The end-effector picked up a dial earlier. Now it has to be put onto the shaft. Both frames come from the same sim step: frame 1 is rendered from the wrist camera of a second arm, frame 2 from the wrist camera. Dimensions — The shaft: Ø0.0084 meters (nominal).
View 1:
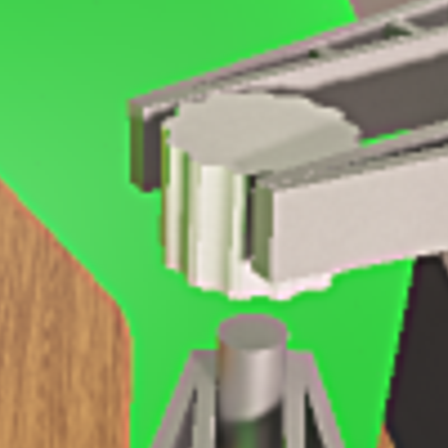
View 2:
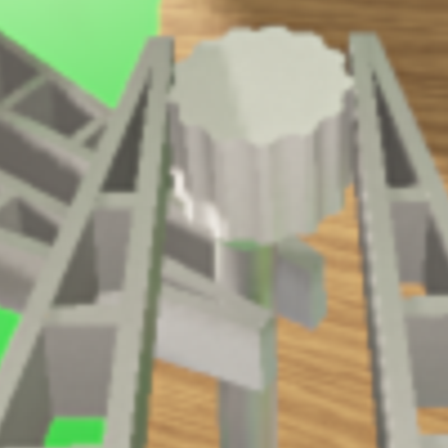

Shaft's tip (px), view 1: (252, 331)
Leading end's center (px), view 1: (255, 248)
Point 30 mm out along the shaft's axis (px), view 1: (260, 95)
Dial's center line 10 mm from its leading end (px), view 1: (260, 172)
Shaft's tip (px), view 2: (246, 225)
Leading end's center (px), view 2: (264, 178)
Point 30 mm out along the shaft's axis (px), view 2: (244, 36)
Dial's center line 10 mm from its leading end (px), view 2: (261, 115)
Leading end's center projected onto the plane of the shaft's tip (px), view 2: (264, 235)
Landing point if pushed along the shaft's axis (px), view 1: (253, 318)
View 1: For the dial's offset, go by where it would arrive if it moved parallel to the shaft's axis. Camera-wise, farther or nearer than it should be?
Farther
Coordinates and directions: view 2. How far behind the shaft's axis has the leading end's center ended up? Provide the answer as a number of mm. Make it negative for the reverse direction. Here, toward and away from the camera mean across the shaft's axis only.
-1.8
